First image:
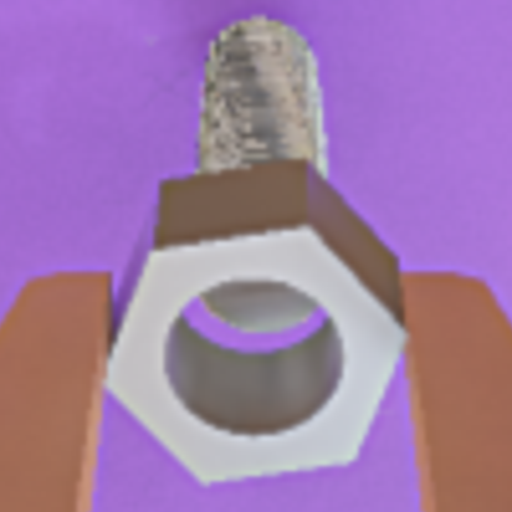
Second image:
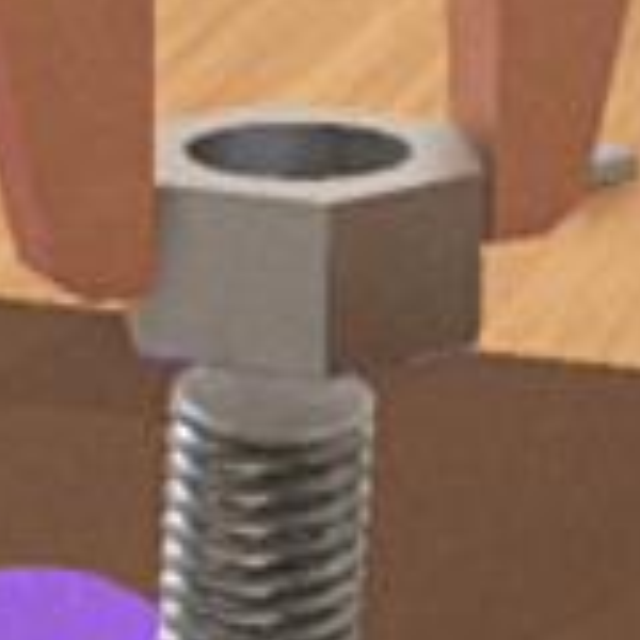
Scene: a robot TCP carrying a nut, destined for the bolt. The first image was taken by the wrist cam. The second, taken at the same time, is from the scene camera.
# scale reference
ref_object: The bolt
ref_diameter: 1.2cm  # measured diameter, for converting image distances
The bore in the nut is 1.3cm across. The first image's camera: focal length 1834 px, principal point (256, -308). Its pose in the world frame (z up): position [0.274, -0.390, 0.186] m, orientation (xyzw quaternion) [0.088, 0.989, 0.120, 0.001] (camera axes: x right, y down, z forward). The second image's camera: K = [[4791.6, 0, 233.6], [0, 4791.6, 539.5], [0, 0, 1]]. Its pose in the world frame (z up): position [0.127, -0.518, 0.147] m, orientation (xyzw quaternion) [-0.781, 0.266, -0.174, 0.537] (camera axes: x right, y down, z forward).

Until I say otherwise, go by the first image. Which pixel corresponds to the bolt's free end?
(262, 266)
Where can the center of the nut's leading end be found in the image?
(255, 277)
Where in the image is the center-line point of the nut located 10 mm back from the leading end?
(254, 356)
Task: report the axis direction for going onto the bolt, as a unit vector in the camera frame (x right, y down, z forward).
[0.00, -0.13, 0.99]
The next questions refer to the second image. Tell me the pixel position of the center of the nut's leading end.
(296, 324)
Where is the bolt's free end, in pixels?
(273, 391)
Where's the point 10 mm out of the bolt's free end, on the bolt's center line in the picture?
(284, 230)
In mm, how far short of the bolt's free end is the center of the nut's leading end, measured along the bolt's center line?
4.6 mm
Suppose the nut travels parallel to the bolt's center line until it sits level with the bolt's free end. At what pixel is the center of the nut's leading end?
(291, 398)
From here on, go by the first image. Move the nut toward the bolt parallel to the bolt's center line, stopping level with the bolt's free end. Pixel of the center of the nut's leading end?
(255, 251)
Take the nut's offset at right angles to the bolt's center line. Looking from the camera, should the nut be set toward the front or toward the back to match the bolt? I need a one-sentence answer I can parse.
It should be set toward the back.
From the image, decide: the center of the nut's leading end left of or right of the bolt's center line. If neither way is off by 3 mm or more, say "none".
none
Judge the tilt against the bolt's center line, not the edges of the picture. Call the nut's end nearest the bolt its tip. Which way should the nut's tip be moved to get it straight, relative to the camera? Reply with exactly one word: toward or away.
away
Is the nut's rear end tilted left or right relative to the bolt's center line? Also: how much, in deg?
1° left
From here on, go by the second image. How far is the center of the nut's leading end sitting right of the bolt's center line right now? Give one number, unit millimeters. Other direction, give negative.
+1.1
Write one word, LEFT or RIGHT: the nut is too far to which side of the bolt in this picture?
RIGHT
